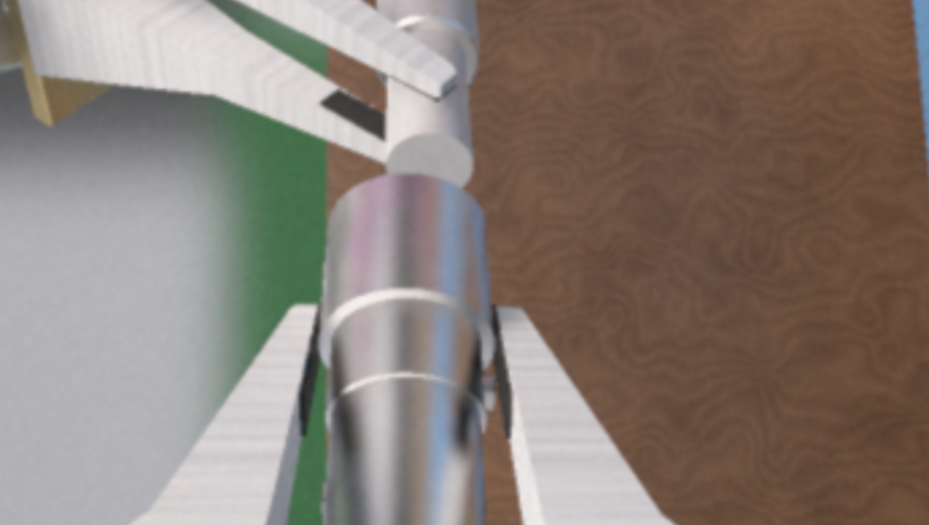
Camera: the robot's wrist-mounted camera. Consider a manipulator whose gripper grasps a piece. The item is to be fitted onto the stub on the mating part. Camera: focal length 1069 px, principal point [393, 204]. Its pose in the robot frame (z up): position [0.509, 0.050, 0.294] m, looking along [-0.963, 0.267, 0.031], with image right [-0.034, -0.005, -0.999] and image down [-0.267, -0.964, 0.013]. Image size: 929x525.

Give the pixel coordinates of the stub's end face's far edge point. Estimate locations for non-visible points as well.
[429, 198]
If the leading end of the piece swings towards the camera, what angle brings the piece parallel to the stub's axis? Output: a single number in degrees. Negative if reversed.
-1
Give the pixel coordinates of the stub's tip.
[429, 166]
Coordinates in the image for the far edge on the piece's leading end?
[408, 282]
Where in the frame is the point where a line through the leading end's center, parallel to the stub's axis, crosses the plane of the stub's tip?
[407, 125]
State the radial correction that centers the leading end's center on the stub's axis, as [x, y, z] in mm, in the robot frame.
[-6.9, -4.2, -3.1]
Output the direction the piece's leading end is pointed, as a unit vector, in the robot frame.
[-0.51, 0.86, 0.00]
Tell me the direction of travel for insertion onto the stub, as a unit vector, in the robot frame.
[-0.52, 0.85, 0.00]
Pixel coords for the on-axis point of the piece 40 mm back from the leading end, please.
[405, 503]
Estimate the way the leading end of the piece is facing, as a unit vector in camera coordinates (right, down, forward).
[0.01, -0.70, 0.72]
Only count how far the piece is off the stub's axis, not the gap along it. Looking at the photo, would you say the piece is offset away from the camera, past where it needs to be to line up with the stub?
No
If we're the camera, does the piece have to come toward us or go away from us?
away from us
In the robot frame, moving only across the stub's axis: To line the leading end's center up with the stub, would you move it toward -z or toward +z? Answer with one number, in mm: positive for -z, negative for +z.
3
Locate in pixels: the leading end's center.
[407, 229]
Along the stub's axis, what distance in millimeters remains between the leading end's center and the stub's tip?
22 mm
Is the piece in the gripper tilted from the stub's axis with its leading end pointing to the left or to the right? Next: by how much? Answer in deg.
0°
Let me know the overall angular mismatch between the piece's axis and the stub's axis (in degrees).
1°
